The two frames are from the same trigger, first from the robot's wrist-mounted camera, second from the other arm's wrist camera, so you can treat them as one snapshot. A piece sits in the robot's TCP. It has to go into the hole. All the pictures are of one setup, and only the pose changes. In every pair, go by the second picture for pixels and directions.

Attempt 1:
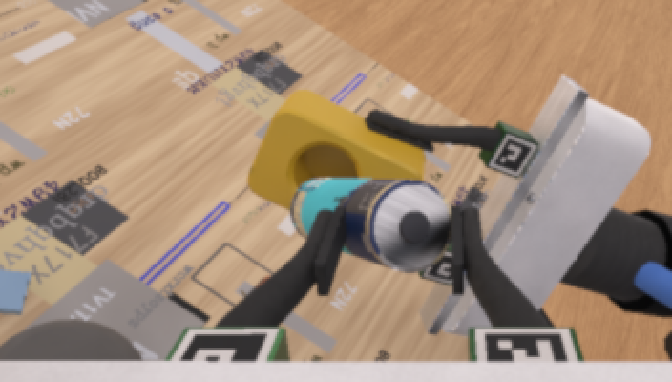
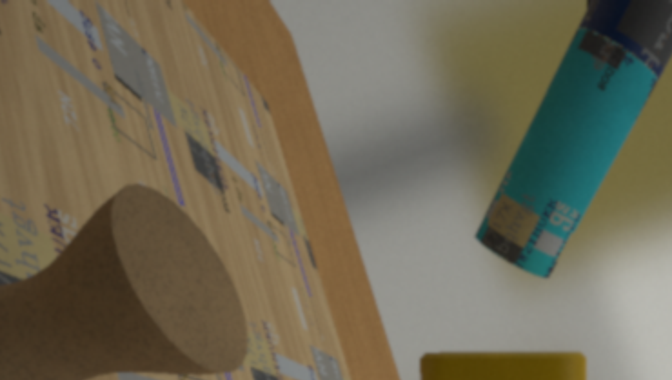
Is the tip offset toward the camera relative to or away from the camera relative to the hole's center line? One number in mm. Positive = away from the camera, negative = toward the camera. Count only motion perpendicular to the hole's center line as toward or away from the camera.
-4
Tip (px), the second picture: (511, 257)
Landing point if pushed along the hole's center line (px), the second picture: (512, 355)

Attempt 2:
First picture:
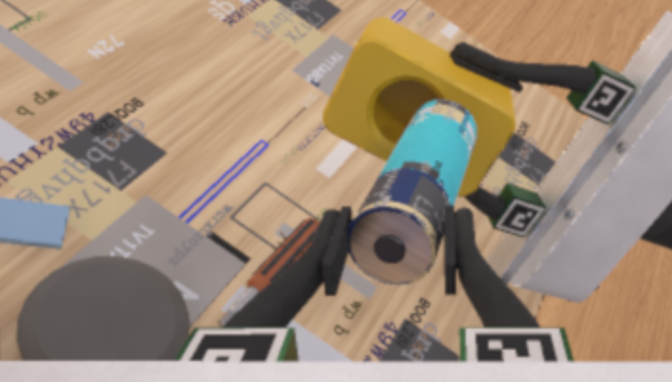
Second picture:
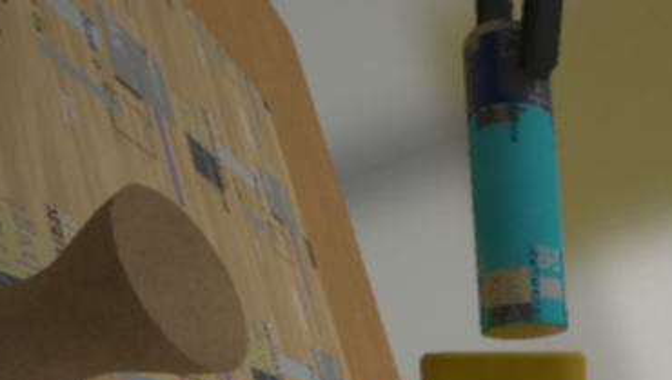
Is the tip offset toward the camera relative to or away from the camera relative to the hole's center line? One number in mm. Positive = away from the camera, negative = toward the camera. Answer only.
-12
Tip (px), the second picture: (524, 332)
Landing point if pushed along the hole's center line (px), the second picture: (524, 354)

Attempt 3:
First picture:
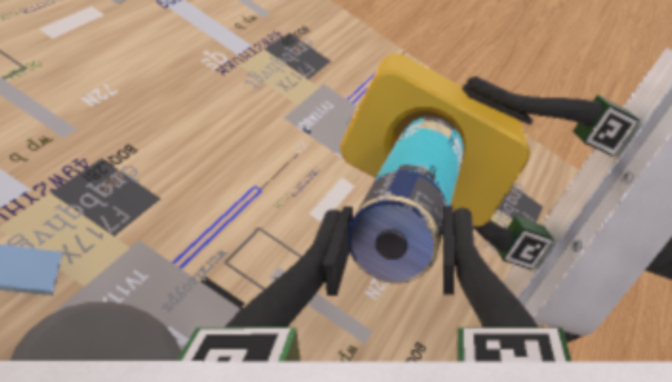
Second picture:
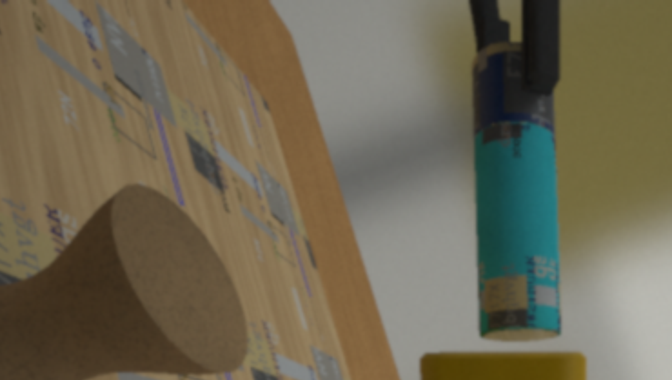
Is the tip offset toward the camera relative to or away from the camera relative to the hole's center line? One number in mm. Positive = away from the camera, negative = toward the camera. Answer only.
-2
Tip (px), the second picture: (520, 336)
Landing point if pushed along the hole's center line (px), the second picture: (520, 355)

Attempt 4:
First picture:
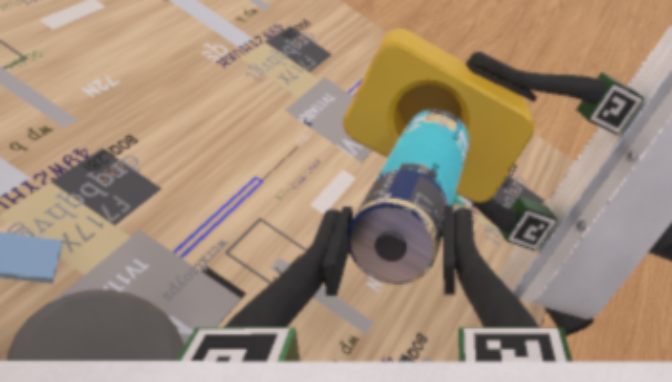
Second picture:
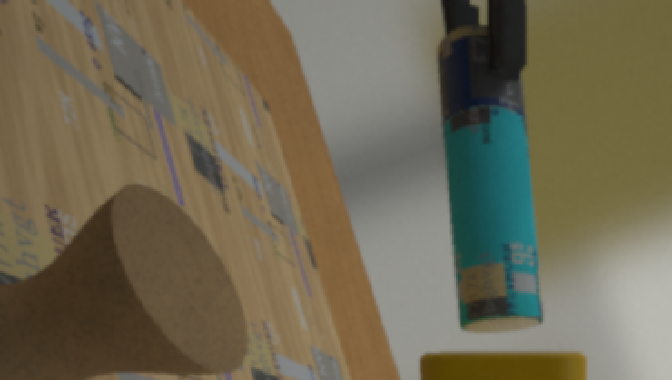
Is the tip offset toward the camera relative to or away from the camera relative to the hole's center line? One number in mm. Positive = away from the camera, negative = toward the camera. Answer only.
-4
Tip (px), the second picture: (501, 325)
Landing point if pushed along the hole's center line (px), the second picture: (502, 355)
